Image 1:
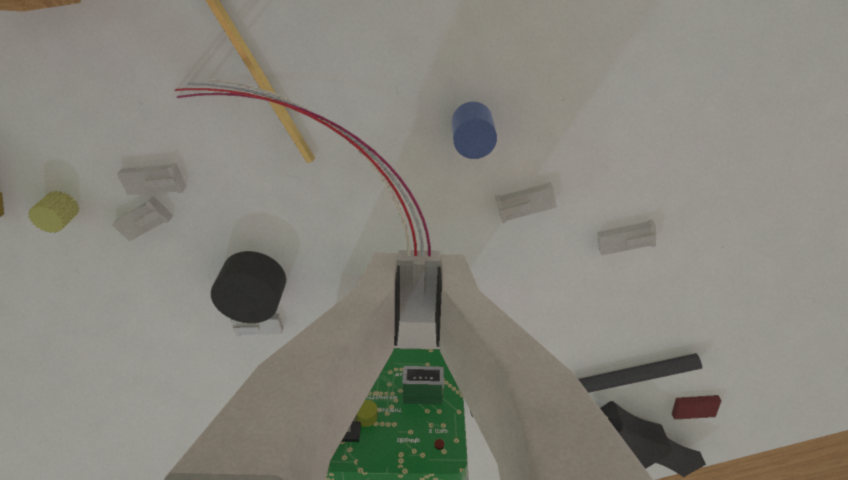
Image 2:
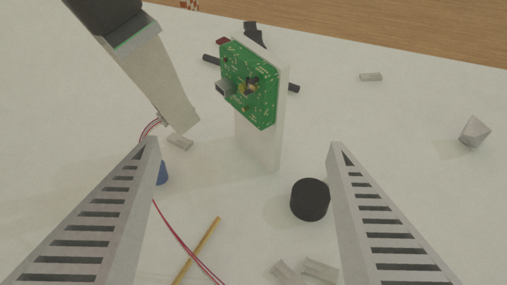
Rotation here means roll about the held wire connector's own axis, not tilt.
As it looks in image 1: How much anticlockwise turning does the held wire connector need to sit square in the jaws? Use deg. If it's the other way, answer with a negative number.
0.0
